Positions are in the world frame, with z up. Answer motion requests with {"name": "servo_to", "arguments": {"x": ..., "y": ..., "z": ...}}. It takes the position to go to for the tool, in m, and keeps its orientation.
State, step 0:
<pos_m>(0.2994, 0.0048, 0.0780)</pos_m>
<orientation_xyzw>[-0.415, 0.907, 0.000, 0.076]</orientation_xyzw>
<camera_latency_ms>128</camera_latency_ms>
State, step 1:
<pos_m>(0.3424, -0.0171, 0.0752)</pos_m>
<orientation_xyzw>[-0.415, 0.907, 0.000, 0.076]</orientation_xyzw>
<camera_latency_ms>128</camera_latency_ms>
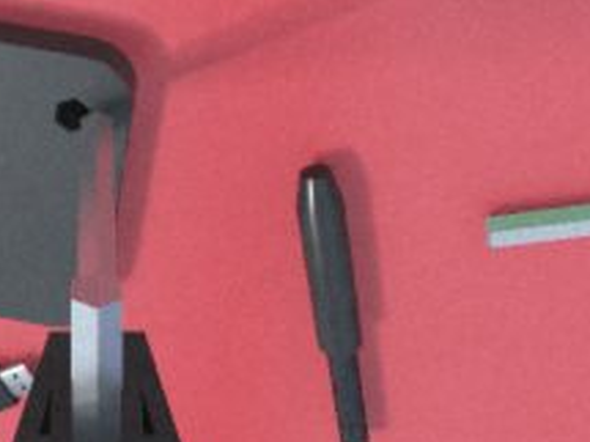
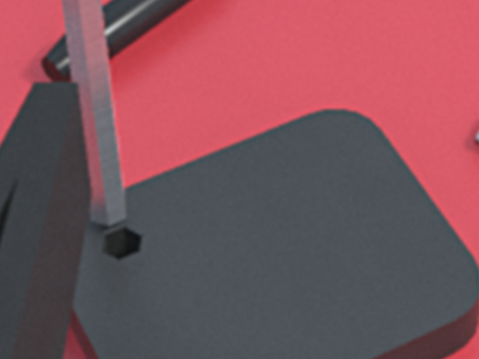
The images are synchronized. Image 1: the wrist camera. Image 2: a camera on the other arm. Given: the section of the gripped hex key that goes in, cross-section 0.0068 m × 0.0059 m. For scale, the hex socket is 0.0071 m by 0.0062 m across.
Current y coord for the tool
-0.0171

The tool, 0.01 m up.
{"name": "servo_to", "arguments": {"x": 0.3424, "y": -0.0171, "z": 0.0852}}

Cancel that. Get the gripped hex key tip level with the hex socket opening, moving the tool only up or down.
{"name": "servo_to", "arguments": {"x": 0.3424, "y": -0.0171, "z": 0.0732}}

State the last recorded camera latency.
128 ms

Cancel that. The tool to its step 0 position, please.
{"name": "servo_to", "arguments": {"x": 0.2994, "y": 0.0048, "z": 0.0780}}
